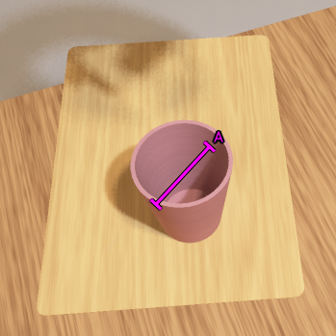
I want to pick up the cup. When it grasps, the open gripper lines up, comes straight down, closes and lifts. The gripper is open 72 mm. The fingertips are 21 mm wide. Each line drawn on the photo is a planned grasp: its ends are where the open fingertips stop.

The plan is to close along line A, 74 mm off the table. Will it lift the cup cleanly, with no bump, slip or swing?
No.
